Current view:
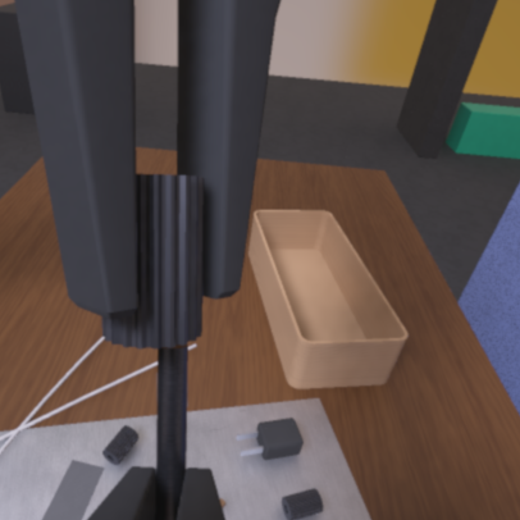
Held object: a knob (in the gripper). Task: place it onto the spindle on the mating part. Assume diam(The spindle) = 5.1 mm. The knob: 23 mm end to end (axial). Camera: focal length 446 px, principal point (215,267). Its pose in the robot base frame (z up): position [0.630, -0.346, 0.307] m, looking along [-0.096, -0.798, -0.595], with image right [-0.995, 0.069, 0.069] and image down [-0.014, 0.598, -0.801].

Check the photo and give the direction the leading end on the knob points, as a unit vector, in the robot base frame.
[-0.01, 0.47, -0.88]

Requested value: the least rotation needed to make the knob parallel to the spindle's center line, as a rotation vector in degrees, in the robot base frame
[8, 0, 0]

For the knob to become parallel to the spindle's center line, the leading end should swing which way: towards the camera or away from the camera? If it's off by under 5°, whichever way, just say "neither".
towards

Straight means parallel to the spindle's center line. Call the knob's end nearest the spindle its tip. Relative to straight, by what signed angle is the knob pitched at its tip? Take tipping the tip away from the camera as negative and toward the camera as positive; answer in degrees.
-8°

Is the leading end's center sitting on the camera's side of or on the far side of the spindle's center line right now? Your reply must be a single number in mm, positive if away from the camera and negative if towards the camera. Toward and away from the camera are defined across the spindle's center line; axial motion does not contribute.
-7

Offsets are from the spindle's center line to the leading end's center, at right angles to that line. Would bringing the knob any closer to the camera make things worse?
Yes

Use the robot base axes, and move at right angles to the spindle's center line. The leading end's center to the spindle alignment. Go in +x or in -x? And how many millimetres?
-x, 3 mm

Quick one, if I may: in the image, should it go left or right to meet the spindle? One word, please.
right

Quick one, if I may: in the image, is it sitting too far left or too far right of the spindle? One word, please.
left

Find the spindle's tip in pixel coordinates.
(172,345)

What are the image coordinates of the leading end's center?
(153,332)

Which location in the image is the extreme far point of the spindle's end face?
(172,343)

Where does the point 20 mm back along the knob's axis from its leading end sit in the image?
(152,199)

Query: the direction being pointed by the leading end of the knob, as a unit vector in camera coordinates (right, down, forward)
[-0.02, 0.99, 0.15]

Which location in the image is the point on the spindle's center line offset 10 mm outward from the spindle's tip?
(173,286)

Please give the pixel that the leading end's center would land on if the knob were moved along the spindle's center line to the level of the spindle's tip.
(152,353)
